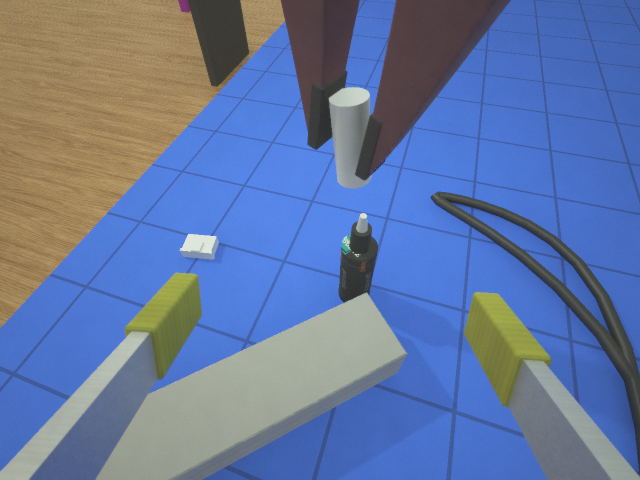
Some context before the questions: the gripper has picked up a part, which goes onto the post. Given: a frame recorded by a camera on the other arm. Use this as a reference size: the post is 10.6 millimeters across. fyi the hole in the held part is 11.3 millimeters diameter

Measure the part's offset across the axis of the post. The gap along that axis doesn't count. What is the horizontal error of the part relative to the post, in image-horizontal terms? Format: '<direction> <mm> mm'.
left 5.6 mm

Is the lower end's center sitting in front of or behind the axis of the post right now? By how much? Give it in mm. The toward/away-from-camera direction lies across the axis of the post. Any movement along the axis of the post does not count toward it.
7.5 mm behind

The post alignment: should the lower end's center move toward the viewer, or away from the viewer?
toward

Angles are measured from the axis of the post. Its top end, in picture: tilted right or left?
left

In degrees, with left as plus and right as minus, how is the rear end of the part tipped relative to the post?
+7°

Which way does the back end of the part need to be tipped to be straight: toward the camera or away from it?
The back end needs to be tipped toward the camera.

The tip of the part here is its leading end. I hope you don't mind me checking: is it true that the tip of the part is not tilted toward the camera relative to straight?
No

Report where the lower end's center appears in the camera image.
[354, 178]

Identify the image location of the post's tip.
[363, 215]

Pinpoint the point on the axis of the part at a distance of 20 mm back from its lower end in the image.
[351, 136]

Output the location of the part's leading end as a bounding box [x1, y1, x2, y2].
[337, 168, 371, 189]

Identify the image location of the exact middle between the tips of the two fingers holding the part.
[345, 153]

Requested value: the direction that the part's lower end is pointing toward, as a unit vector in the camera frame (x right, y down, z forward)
[0.13, 0.68, 0.72]

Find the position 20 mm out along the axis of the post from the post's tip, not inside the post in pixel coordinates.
[367, 182]

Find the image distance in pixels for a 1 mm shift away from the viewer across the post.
1.7

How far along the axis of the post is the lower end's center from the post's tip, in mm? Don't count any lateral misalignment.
15.0 mm

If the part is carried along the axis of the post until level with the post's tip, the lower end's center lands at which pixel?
[352, 202]

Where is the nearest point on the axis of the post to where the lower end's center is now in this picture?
[366, 191]

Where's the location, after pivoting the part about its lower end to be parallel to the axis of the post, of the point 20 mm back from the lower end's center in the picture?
[357, 139]
